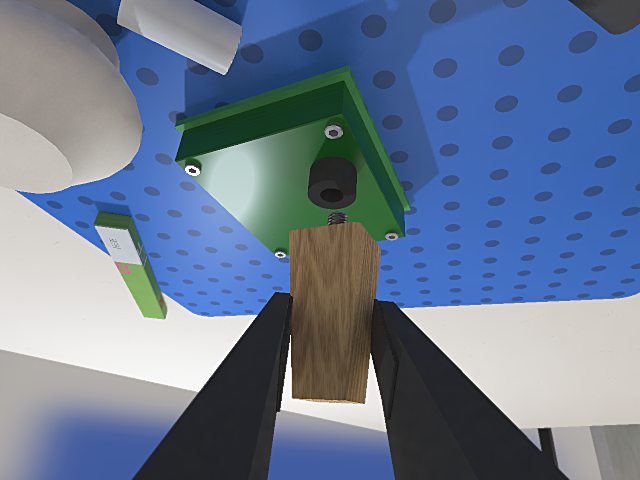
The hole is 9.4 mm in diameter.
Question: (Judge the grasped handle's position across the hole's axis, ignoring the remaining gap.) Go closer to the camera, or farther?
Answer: Closer.

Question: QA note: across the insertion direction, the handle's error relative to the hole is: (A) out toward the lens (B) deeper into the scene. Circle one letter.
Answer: B

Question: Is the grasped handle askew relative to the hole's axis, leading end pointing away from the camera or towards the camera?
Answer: Towards

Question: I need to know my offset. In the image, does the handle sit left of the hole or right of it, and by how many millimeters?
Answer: Right of it, 3 mm
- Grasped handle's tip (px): [337, 215]
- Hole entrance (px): [331, 195]
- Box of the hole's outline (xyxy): [320, 188, 343, 202]
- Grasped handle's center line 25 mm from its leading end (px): [335, 276]
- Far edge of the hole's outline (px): [331, 202]
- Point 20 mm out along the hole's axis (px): [329, 239]
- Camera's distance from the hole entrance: 17.2 cm
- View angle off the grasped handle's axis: 63.9°
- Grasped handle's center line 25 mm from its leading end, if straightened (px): [334, 273]
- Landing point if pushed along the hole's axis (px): [338, 200]
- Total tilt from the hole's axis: 7.4°
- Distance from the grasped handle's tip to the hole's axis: 4 mm
